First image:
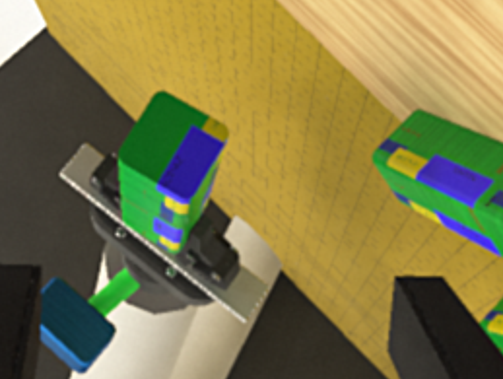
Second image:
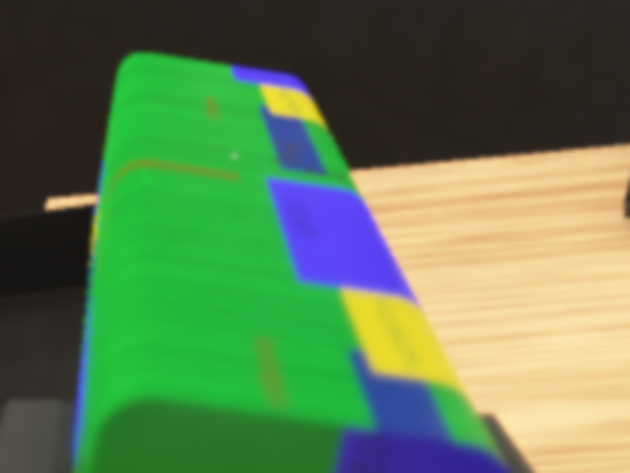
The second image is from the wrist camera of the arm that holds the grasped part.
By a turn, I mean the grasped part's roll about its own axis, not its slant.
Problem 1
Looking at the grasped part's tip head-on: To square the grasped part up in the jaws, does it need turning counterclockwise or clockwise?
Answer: clockwise
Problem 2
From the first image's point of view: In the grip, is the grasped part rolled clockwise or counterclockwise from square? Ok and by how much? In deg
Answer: 7° counterclockwise
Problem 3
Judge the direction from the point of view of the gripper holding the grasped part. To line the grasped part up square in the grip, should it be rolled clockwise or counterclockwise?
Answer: counterclockwise
